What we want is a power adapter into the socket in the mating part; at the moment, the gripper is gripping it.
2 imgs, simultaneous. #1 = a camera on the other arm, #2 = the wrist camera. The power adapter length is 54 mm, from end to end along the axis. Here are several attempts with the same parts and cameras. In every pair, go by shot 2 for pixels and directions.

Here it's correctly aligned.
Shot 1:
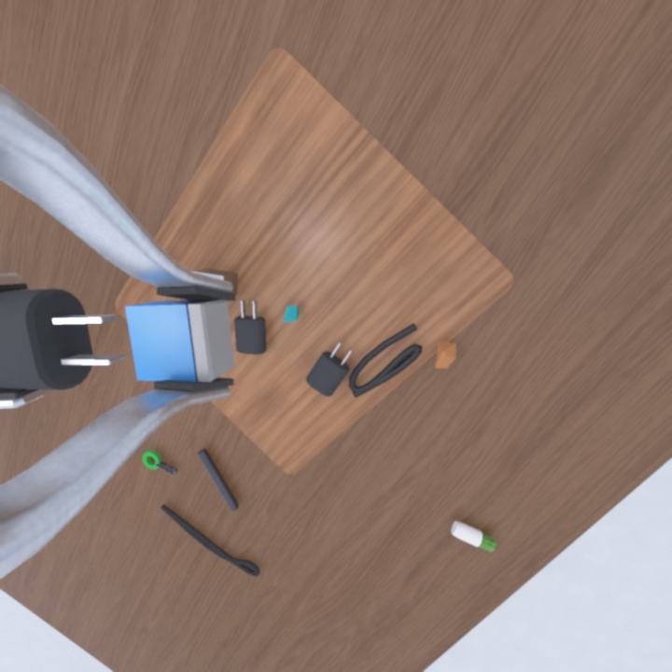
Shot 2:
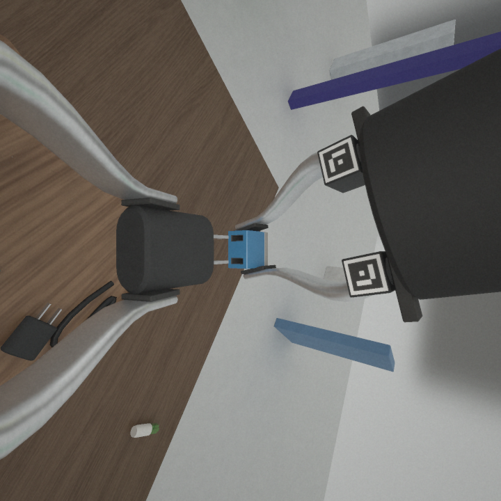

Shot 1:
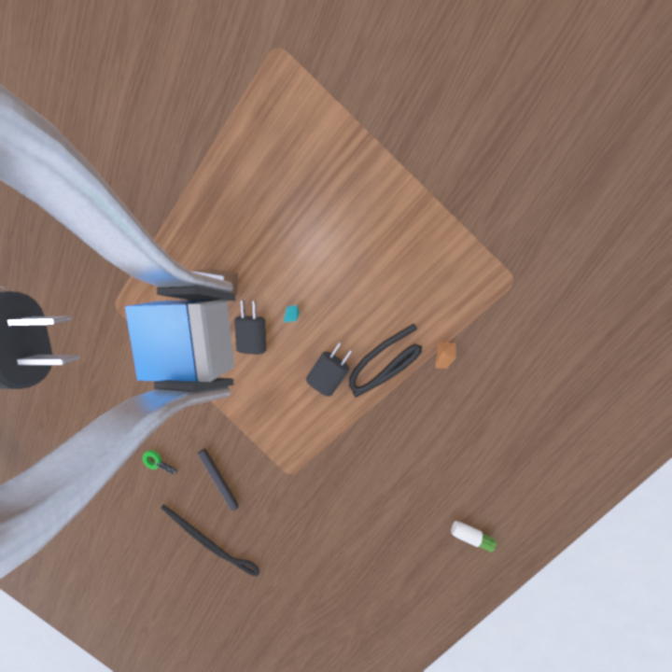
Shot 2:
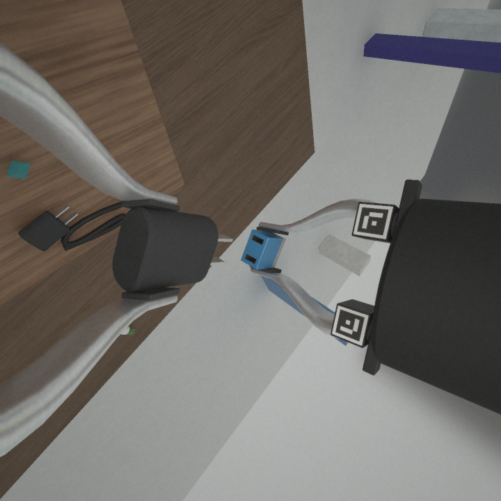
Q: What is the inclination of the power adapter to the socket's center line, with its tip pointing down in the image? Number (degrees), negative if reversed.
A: 0
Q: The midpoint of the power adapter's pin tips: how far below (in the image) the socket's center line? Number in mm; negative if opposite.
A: 0.1
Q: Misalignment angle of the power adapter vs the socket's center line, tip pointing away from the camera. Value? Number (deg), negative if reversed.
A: 0
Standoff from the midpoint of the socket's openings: 28.6 mm

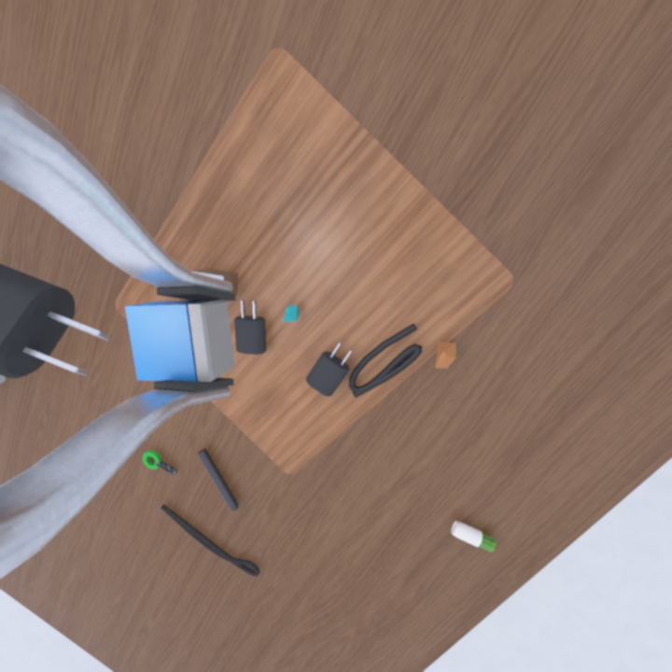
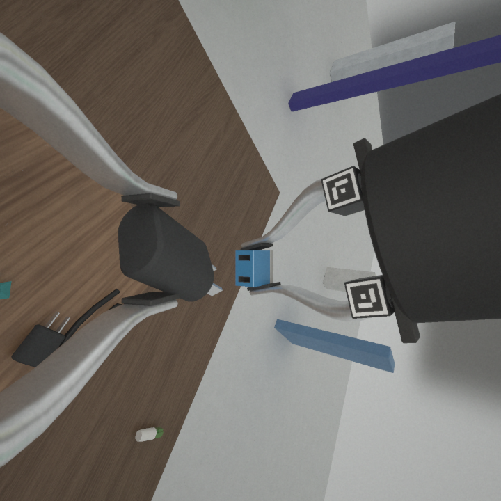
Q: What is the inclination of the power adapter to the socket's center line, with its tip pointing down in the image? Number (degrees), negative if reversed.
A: 22
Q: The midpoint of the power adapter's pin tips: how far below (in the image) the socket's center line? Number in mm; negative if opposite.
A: 4.9
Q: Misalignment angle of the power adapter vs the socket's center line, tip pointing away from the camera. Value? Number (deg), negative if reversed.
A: 10
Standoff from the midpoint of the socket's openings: 23.0 mm

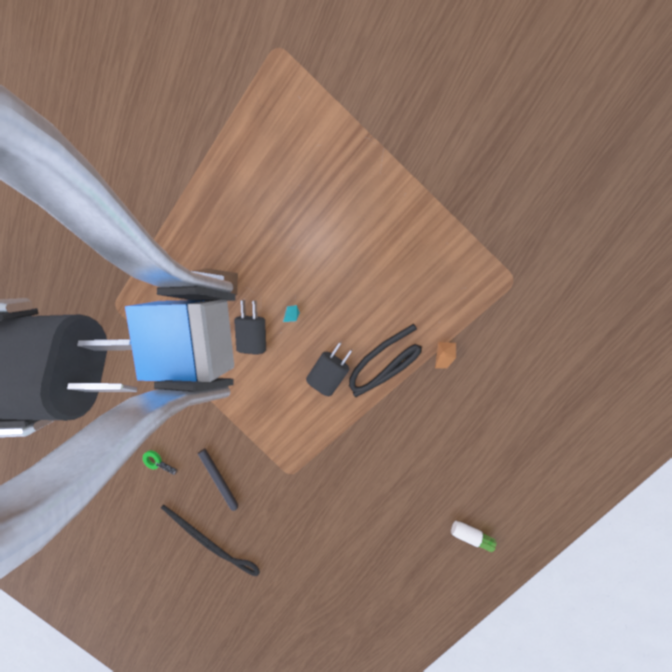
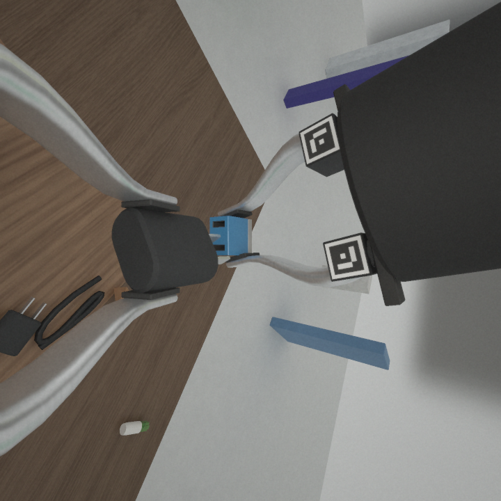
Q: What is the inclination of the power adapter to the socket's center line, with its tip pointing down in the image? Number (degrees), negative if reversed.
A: 0
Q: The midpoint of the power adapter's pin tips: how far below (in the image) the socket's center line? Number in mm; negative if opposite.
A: 7.0
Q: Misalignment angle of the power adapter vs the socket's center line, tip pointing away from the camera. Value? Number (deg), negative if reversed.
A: 2
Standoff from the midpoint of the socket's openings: 2.5 mm
